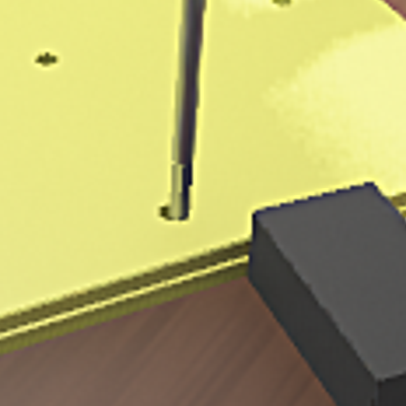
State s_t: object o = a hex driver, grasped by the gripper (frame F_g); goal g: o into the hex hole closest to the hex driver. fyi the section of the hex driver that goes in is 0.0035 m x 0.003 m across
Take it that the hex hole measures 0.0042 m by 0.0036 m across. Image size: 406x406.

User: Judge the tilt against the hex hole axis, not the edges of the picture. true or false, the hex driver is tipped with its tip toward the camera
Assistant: true
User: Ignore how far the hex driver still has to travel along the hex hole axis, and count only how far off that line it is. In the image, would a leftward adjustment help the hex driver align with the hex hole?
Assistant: Yes
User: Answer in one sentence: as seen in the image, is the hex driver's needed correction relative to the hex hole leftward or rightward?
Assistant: Its needed correction is leftward.
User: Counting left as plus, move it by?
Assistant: 1 mm
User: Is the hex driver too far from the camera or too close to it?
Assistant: Too close to the camera, by 3 mm.
